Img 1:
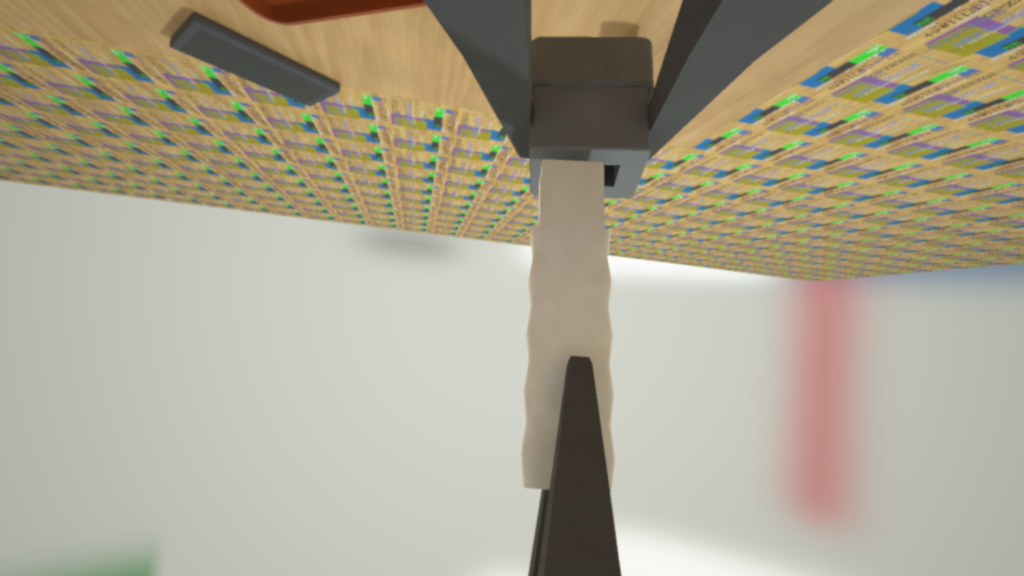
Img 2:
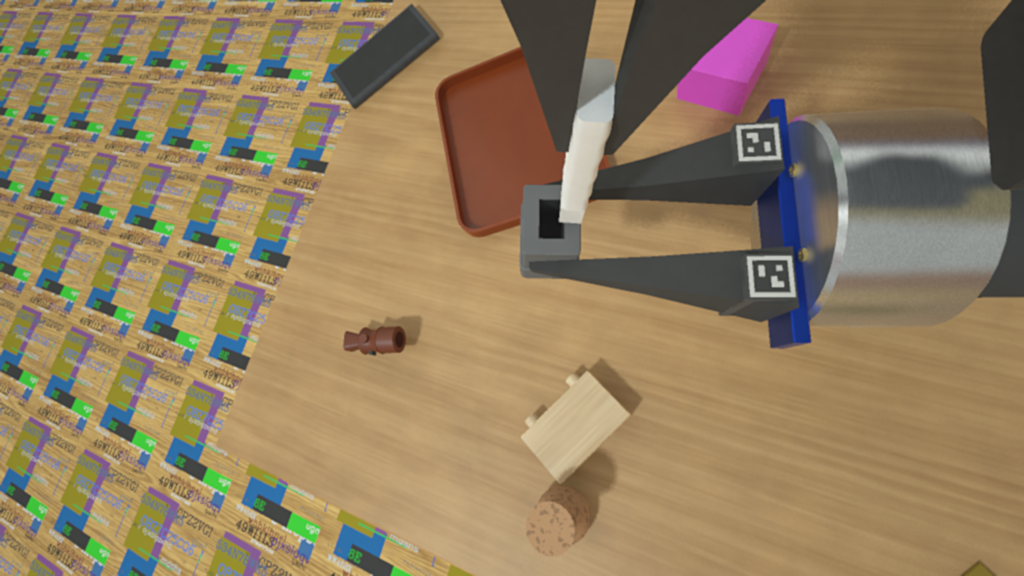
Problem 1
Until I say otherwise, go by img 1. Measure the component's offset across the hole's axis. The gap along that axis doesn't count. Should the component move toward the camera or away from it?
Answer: away
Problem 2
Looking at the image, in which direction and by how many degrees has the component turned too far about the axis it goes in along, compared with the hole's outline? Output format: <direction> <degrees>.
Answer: clockwise 4
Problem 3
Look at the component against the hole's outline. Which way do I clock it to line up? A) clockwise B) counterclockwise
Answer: B
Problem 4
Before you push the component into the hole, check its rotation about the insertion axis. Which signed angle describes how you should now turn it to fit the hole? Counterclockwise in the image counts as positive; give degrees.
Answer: +4°
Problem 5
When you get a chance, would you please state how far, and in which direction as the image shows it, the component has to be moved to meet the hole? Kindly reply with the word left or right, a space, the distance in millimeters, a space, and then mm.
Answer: right 3.9 mm
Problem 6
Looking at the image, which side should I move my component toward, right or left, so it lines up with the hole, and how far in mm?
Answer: Right, 3.9 mm
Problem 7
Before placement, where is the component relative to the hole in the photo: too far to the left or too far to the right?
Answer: It's too far to the left.
